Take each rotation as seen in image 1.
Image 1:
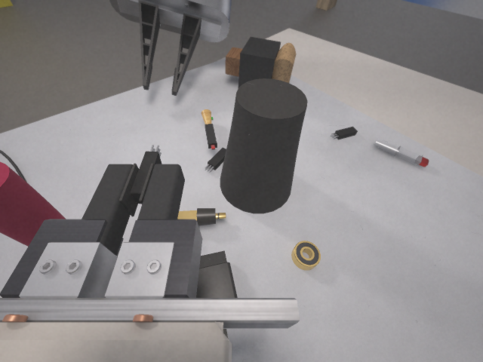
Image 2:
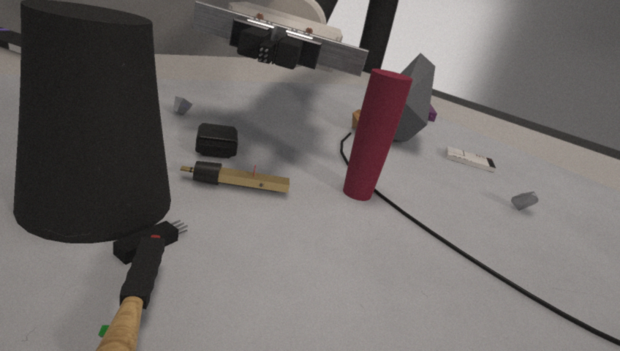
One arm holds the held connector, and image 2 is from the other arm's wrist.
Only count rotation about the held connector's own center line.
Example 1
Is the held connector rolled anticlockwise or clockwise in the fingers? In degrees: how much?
4° clockwise
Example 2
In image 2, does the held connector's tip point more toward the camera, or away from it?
toward
